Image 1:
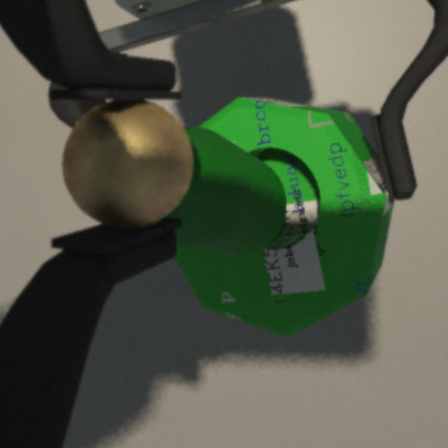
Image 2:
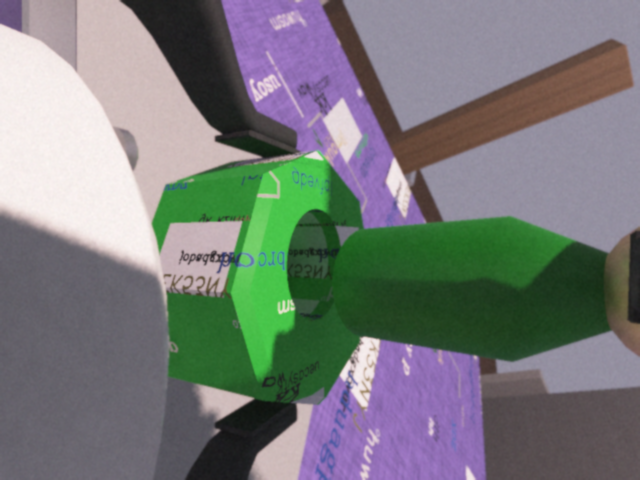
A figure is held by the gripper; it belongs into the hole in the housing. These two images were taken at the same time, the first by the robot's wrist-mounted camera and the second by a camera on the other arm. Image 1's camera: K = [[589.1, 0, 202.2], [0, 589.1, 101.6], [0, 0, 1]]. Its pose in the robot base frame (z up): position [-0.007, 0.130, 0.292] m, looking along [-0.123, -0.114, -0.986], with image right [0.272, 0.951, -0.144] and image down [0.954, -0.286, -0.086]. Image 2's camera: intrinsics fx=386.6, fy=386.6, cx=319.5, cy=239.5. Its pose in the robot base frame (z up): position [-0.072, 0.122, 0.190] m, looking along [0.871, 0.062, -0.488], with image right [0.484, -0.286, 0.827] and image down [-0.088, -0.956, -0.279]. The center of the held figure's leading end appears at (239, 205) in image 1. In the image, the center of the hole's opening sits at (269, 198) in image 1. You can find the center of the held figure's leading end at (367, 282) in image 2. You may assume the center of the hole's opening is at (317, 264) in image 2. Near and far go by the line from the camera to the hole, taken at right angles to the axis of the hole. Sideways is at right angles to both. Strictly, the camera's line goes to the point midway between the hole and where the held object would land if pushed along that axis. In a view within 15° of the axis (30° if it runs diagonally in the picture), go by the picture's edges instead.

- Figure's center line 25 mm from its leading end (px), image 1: (194, 187)
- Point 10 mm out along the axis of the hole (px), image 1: (256, 204)
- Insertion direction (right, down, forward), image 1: [0.40, 0.00, 0.91]
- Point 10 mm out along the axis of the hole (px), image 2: (358, 265)
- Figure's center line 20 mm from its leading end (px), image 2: (460, 285)
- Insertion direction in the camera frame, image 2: [-0.87, 0.00, 0.49]
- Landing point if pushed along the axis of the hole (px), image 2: (316, 279)
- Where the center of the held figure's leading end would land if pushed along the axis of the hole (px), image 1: (257, 197)

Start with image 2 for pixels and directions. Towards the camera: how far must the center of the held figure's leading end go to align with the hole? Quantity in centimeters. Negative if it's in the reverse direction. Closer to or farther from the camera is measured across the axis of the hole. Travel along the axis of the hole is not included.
-0.04

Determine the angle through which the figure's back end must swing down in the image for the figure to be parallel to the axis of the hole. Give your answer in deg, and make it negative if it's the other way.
1.1

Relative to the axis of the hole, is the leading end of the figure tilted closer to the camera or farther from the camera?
Farther

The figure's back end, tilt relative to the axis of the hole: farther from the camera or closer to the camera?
Closer

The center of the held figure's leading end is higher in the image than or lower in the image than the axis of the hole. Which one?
Lower

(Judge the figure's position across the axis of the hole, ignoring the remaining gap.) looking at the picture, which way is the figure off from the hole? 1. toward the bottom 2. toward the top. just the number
1

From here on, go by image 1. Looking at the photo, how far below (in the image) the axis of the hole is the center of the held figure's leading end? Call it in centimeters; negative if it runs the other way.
-0.15
